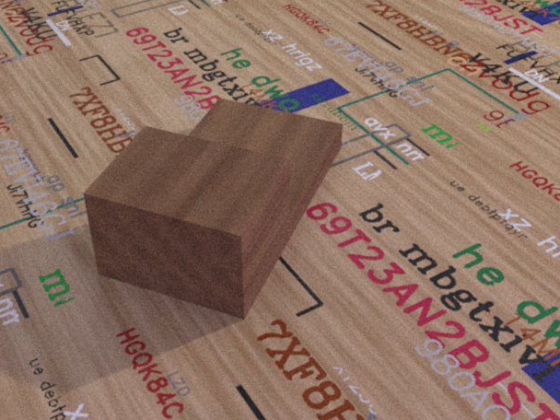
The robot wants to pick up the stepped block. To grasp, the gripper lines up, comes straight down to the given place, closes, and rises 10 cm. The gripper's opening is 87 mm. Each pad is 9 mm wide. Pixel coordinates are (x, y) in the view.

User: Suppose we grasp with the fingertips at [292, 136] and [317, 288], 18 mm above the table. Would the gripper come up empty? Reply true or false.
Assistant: true
